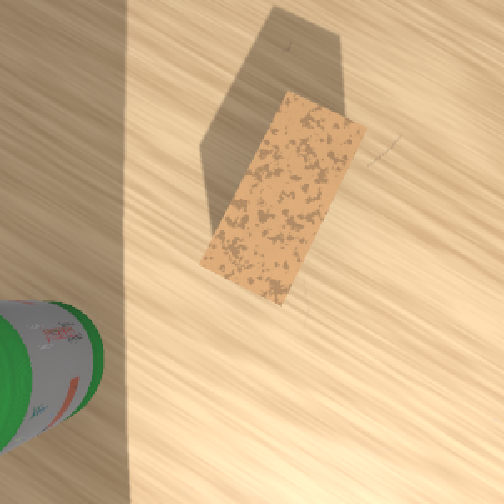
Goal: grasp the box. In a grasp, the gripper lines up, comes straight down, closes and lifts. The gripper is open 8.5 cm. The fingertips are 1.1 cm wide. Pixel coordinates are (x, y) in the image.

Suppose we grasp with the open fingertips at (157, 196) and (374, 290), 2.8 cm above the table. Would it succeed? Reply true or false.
true
